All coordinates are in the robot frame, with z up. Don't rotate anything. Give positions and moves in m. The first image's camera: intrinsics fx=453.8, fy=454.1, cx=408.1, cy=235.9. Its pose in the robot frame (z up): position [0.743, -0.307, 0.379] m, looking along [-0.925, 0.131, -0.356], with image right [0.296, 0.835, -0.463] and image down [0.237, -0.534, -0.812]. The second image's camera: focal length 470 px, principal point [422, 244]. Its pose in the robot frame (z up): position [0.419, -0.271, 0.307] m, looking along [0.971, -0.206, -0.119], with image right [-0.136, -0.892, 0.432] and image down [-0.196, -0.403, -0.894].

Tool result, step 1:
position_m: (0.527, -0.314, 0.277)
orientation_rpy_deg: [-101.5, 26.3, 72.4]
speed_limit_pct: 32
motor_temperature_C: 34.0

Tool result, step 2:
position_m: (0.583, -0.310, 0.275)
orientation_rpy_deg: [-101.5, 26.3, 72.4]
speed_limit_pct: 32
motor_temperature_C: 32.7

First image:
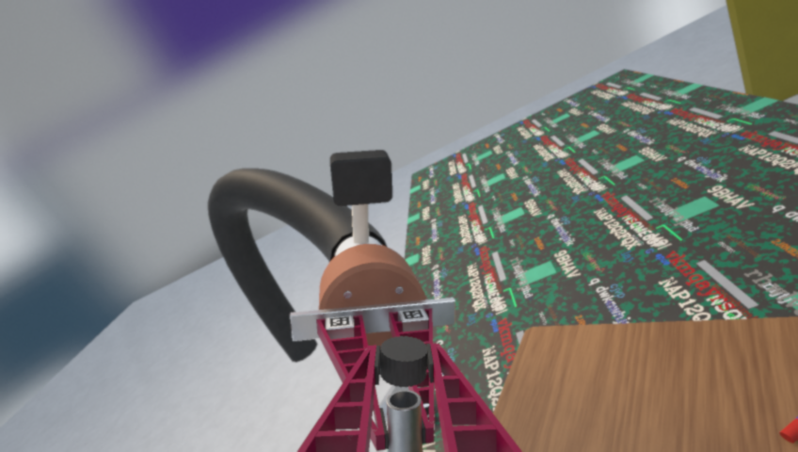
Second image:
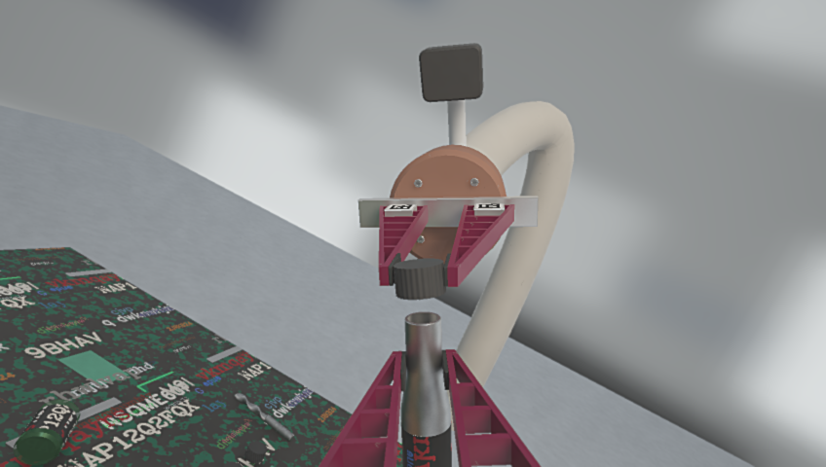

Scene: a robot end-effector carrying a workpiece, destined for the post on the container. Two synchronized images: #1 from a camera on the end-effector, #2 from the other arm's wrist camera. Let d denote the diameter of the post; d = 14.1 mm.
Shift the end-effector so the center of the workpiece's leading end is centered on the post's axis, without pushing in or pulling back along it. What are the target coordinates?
(0.585, -0.311, 0.275)
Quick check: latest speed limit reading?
32%
